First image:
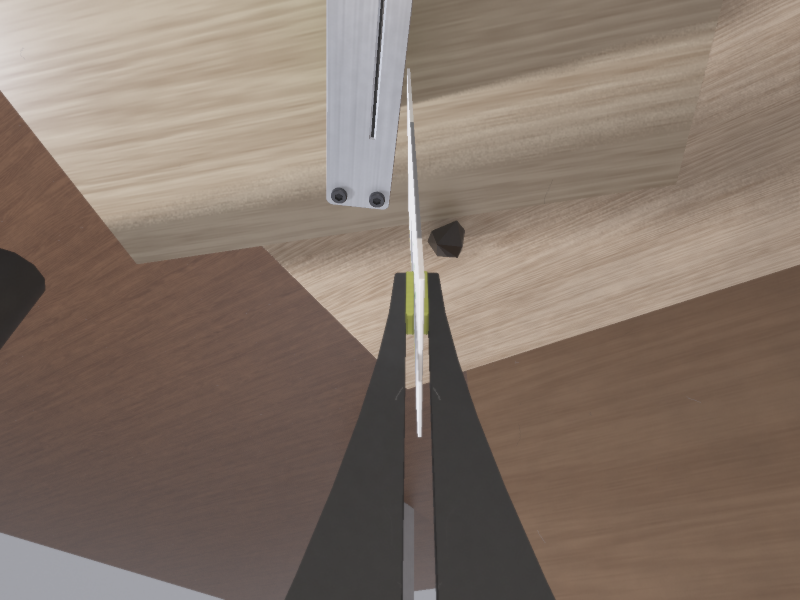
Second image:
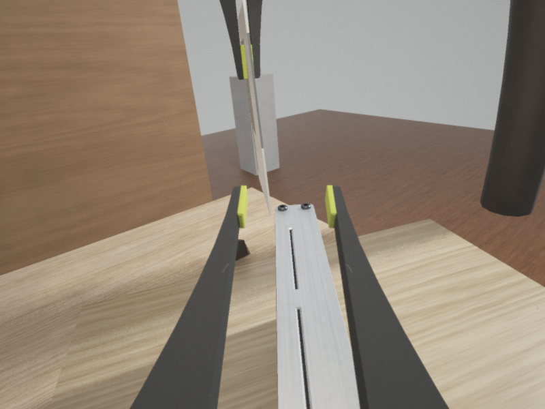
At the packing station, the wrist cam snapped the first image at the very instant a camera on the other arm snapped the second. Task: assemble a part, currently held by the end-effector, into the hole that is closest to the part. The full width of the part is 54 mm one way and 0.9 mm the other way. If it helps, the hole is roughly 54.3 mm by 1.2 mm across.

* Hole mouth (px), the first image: (378, 63)
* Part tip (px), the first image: (409, 154)
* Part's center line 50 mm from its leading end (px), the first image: (414, 256)
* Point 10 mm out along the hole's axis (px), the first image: (376, 74)
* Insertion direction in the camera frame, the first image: [0.02, -0.71, 0.70]
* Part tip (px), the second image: (264, 194)
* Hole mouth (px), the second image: (292, 254)
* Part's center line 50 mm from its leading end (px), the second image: (252, 98)
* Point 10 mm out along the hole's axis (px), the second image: (291, 238)
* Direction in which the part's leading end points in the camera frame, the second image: [0.11, 0.90, 0.42]
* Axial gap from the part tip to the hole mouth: 28.2 mm
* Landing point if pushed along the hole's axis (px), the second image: (268, 238)
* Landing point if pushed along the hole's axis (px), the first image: (409, 116)
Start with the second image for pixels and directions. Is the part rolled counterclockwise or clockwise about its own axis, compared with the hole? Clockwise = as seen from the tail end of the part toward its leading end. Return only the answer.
Counterclockwise
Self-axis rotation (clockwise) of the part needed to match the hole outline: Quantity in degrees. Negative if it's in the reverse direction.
8
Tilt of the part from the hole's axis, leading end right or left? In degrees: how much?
Right, 2 degrees
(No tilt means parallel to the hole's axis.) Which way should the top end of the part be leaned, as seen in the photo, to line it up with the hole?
Right
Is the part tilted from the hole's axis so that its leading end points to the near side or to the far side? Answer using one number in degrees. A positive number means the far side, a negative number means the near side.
-1
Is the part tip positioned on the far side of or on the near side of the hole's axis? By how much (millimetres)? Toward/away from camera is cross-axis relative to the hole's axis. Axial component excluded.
Far side, 17.3 mm
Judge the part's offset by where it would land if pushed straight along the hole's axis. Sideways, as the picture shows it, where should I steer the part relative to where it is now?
Further right
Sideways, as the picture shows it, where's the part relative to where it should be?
Too far left
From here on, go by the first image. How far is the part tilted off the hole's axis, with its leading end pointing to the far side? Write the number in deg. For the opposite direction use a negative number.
-1
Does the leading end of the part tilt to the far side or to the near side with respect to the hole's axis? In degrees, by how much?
Near side, 1 degree
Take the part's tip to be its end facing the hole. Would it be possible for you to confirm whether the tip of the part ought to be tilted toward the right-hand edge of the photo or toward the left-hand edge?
It ought to be tilted toward the right-hand edge.
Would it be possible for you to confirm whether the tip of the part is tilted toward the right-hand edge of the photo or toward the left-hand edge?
It is tilted toward the left-hand edge.
